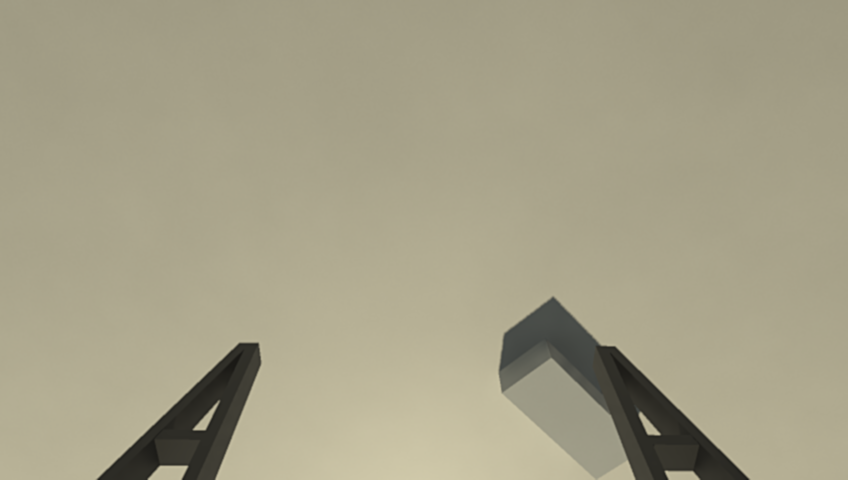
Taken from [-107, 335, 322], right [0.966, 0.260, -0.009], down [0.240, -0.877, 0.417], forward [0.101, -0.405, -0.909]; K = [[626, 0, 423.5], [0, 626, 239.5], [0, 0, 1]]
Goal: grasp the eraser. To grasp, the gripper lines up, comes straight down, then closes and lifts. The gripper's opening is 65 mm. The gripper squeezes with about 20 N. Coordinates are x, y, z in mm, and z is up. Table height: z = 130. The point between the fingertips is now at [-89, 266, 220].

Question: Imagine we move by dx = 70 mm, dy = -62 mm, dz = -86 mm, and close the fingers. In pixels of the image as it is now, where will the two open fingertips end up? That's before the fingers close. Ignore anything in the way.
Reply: [477, 393] and [653, 394]

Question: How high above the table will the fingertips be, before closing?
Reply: 4 mm

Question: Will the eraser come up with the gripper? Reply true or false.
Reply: true
